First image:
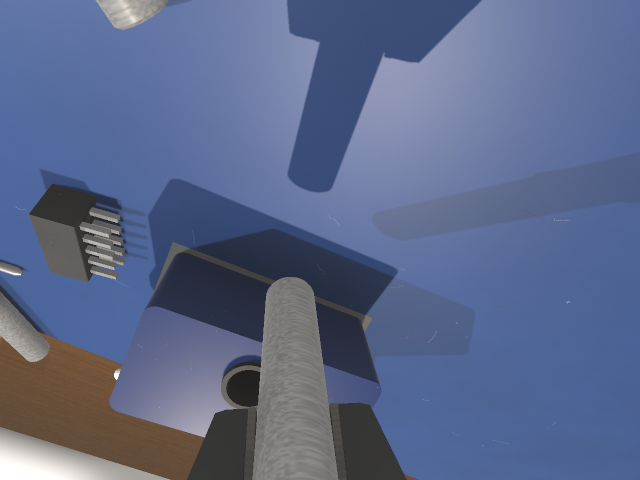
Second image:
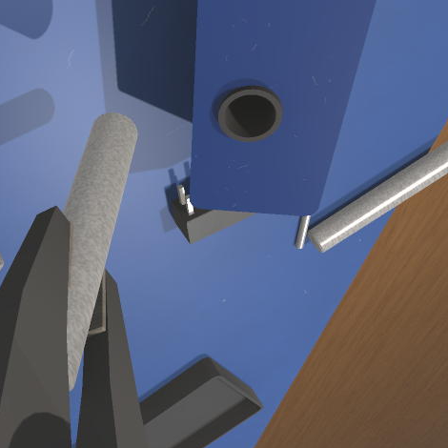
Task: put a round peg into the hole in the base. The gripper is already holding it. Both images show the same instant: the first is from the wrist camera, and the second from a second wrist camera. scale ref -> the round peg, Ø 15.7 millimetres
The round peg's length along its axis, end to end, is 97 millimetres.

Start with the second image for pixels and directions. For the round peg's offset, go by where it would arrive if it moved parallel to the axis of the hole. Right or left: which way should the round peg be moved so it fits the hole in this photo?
right
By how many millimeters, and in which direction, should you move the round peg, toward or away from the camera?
8.2 mm toward the camera
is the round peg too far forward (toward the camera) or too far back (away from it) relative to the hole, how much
too far back, 8.2 mm
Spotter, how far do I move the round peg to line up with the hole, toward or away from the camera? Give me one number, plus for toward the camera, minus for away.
+8.2 mm
